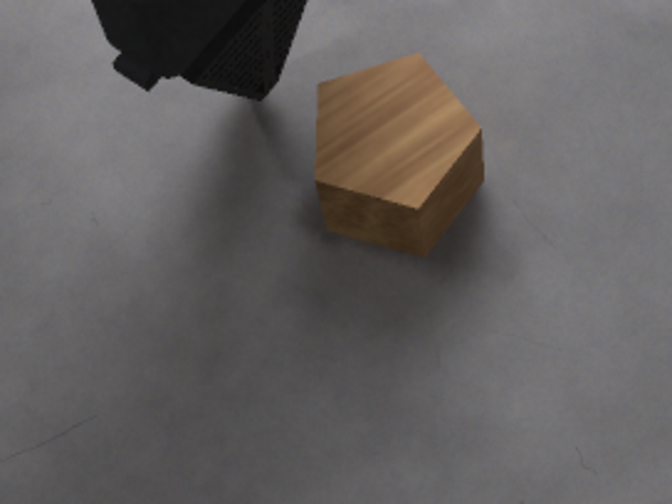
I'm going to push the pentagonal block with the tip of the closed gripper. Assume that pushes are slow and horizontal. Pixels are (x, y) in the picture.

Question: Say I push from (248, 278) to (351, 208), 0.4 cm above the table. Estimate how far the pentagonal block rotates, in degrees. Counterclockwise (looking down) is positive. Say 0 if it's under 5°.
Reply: 0
